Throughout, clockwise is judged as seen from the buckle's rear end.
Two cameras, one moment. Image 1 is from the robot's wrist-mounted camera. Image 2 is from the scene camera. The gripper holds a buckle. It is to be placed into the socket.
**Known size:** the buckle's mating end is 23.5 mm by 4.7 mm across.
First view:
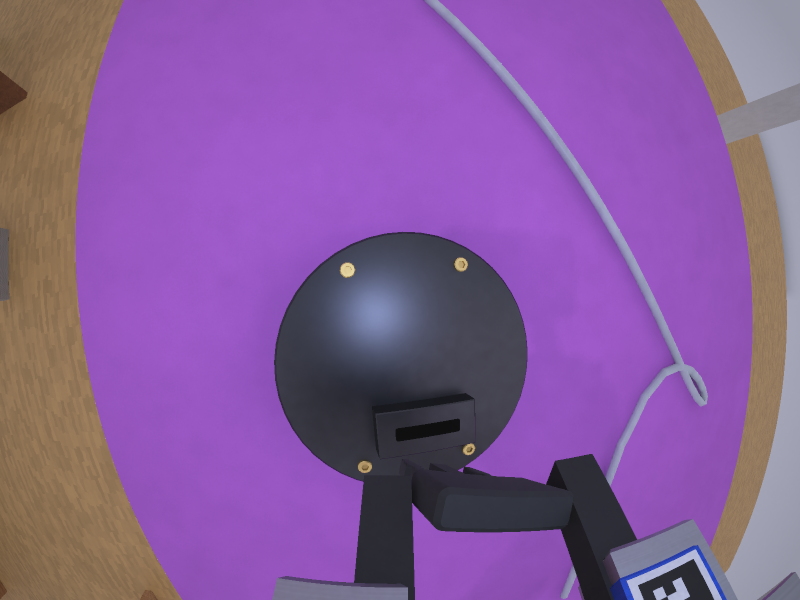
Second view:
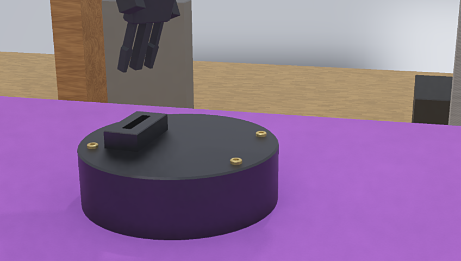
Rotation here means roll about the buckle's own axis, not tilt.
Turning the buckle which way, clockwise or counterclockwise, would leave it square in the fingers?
Counterclockwise
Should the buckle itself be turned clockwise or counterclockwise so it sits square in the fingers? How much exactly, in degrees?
Counterclockwise, 12.4°
